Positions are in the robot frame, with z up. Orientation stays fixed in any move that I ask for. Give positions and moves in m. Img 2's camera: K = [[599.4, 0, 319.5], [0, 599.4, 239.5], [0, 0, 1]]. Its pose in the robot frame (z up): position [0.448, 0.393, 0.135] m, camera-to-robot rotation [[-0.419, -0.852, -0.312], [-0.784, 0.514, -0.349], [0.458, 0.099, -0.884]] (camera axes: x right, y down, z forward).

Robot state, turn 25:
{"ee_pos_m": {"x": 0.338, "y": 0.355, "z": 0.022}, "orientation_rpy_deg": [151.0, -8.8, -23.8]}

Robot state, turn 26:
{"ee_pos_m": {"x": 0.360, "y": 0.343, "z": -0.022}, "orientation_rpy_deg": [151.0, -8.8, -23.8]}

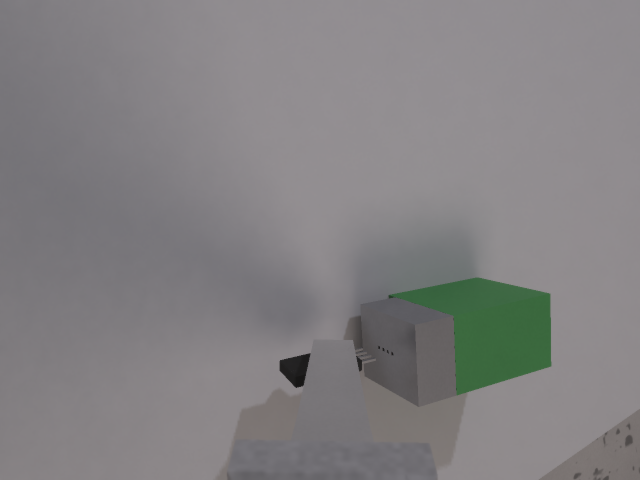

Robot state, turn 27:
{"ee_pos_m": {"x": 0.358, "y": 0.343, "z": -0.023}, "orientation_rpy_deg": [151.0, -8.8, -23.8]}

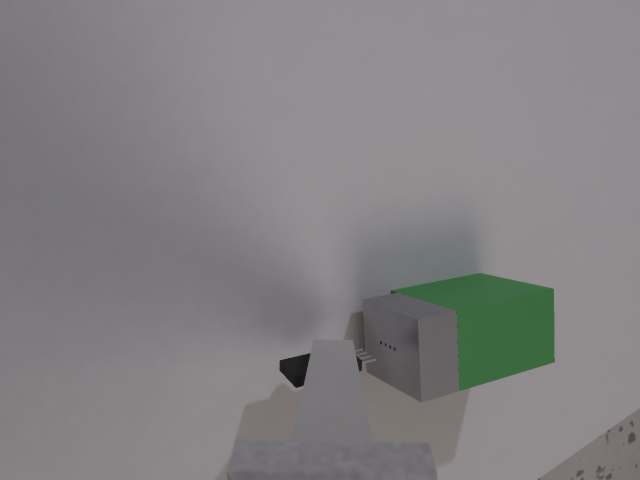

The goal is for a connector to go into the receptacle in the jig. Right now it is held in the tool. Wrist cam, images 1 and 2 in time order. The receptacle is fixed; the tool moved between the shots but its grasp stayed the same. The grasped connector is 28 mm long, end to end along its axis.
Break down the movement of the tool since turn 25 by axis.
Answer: {"x": 0.020, "y": -0.012, "z": -0.045}
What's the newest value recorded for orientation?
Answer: [151.0, -8.8, -23.8]
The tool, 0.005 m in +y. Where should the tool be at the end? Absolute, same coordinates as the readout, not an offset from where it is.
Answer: {"x": 0.358, "y": 0.348, "z": -0.023}
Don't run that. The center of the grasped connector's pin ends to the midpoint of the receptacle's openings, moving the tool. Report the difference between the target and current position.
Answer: {"x": -0.002, "y": -0.007, "z": 0.000}
